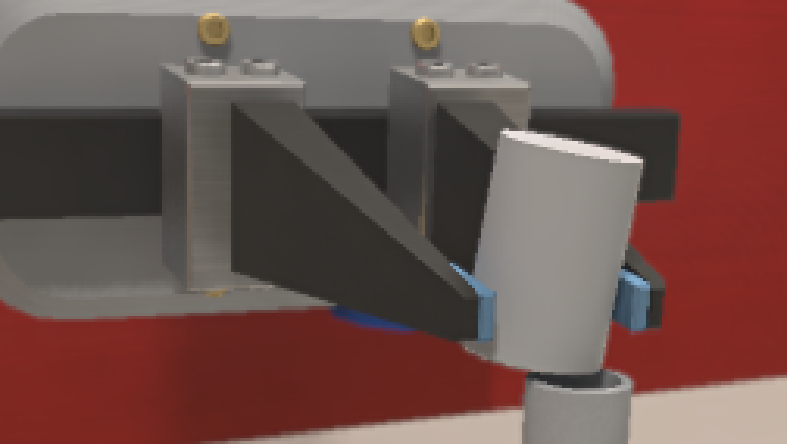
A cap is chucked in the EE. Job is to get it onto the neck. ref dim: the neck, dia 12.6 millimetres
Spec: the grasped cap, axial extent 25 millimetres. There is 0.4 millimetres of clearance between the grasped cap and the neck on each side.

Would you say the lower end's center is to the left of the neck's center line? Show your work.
Lower end at (530, 356), neck at (578, 378)
Gap along the axis ≈ 1.2 mm
Pushed straight on, it lands at (529, 366)
Its miss has a component of 49.8 px left
Scale that way ≈ 8.5 px/mm
Offset = 49.8 / 8.5 = 5.9 mm
Answer: Yes
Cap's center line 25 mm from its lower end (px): (572, 148)
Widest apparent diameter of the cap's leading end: 142 px
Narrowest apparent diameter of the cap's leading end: 29 px
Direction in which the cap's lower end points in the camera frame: [-0.21, 0.95, 0.22]
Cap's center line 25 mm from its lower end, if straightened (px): (542, 144)
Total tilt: 8°
